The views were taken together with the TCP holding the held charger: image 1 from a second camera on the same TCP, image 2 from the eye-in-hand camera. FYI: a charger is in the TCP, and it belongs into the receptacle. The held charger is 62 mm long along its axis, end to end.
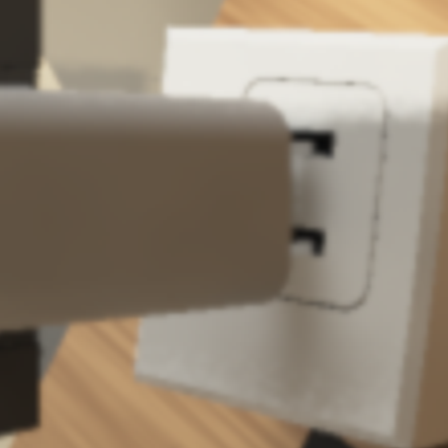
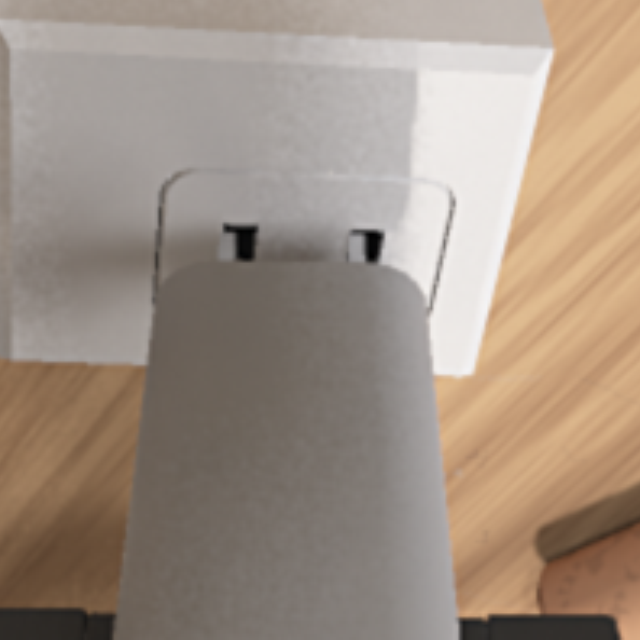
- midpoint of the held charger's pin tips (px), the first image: (294, 198)
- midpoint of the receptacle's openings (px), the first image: (303, 191)
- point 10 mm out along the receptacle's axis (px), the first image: (259, 189)
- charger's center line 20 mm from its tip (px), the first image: (186, 201)
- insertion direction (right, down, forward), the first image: [0.75, 0.04, 0.66]
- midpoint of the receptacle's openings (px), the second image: (300, 255)
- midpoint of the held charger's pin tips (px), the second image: (291, 255)
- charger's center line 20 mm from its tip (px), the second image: (289, 409)
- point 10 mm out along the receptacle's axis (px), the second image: (304, 336)
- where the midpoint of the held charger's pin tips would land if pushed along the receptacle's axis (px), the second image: (291, 250)
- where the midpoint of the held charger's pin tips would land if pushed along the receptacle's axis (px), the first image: (298, 198)
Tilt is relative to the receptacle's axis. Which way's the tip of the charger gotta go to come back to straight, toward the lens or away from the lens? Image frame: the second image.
Toward
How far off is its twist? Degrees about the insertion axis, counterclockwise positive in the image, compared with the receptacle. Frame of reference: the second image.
+5
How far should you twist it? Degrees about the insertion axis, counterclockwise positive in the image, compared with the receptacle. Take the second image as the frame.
-5
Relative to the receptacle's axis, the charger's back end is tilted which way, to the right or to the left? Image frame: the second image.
left
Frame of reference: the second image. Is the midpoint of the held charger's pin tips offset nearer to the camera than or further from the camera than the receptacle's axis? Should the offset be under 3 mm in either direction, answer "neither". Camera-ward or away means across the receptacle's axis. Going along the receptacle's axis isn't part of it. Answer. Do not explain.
neither
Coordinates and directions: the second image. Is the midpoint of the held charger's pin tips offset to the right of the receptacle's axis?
no
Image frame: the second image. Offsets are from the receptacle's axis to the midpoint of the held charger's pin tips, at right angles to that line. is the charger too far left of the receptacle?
yes
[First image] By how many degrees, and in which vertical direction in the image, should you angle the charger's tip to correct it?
3° down
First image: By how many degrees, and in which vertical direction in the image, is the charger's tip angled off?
3° up
